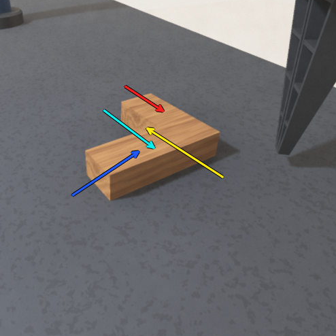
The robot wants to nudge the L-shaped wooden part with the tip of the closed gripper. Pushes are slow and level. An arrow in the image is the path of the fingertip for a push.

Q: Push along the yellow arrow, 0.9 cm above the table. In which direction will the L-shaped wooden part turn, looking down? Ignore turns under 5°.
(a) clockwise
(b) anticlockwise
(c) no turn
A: b
